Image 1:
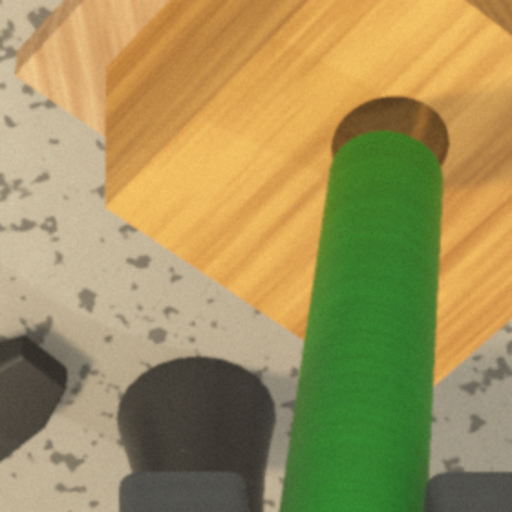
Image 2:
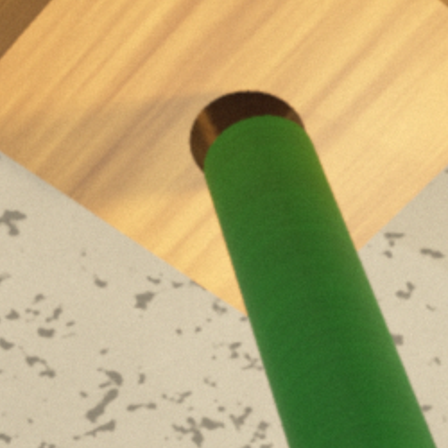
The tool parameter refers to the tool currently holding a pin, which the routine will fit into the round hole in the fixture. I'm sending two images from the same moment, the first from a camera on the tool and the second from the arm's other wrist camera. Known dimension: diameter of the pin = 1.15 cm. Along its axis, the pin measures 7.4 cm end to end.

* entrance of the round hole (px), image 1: [390, 146]
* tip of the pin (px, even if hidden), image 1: [386, 173]
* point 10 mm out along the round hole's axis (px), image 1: [402, 202]
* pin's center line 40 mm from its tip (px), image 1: [361, 424]
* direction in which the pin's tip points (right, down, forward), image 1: [0.17, -0.45, 0.87]
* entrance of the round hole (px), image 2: [248, 141]
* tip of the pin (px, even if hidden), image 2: [257, 156]
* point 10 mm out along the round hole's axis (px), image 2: [250, 194]
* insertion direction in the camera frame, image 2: [0.00, -0.49, 0.87]
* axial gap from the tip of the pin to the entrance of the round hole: 4.1 mm
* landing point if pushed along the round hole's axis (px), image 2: [256, 135]
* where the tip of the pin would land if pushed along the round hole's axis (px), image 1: [381, 151]
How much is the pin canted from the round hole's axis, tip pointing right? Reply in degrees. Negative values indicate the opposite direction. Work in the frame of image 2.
-9.8
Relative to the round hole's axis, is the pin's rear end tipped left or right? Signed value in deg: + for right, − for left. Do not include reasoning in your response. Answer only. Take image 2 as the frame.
9.8
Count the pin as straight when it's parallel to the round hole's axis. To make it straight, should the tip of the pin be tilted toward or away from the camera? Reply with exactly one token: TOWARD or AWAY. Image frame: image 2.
AWAY
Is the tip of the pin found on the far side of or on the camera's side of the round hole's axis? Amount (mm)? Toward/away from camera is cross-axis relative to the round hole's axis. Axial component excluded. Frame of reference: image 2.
camera's side, 0.6 mm
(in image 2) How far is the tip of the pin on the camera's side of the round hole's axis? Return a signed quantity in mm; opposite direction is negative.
0.6
